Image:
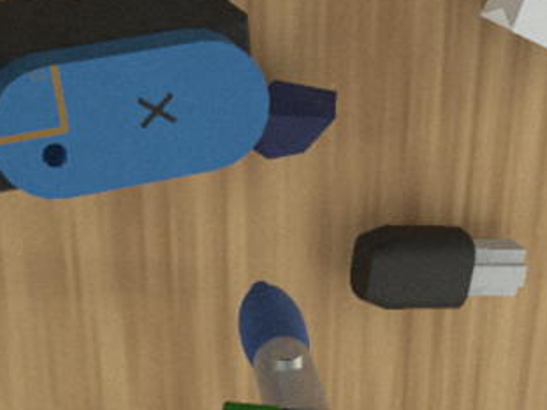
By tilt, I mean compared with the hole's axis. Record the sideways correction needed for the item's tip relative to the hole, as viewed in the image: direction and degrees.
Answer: Left, 12°

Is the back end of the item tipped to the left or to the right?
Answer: left

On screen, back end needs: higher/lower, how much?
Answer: Lower, 7°

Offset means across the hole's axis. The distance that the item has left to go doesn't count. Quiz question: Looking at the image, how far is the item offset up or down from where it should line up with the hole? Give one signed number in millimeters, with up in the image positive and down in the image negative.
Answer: -14 mm

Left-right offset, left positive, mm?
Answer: -25 mm
